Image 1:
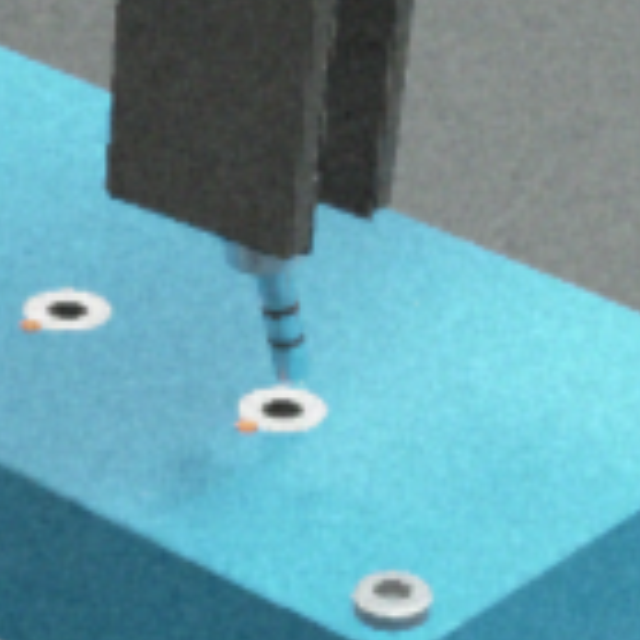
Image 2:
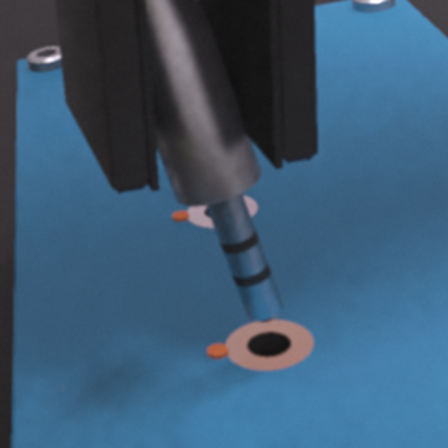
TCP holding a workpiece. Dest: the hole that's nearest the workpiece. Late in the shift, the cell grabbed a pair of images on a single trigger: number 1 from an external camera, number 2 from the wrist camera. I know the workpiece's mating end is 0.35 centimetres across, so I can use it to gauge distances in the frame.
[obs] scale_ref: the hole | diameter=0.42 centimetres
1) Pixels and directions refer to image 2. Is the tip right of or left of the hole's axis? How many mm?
0.2 mm right
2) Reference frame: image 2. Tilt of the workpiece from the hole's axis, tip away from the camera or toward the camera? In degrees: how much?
3 deg toward
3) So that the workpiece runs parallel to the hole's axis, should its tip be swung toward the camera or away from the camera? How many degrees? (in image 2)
3 deg away
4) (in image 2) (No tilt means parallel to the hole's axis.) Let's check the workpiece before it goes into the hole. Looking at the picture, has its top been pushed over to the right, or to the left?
Left
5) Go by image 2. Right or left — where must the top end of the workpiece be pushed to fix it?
It must be pushed to the right.
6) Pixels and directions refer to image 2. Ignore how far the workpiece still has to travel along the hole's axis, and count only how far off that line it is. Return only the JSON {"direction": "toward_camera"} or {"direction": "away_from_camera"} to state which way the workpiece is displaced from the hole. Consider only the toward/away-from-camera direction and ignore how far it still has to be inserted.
{"direction": "toward_camera"}
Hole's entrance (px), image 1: (282, 409)
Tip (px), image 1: (294, 376)
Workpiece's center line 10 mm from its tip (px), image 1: (276, 287)
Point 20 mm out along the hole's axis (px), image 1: (284, 220)
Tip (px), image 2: (266, 315)
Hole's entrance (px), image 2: (269, 344)
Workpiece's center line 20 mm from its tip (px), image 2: (196, 125)
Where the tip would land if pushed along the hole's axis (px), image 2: (272, 352)
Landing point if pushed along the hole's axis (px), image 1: (293, 414)
